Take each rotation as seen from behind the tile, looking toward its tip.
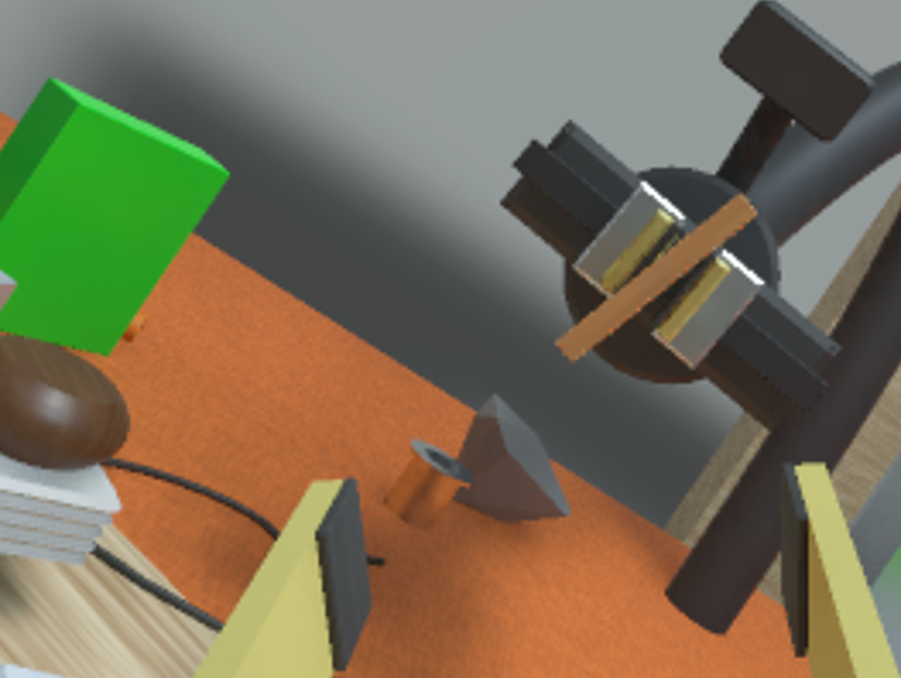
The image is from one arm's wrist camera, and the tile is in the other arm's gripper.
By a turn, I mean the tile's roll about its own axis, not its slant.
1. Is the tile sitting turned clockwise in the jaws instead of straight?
no
